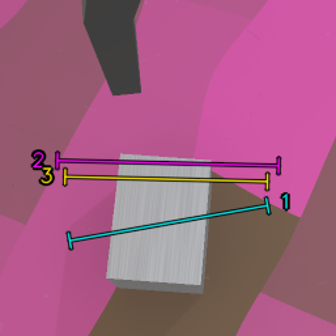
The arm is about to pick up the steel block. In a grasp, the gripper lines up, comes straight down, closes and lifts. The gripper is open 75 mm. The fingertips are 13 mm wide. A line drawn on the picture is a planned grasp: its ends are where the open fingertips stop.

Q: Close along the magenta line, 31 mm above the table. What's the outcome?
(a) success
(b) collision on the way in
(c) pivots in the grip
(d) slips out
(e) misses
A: e
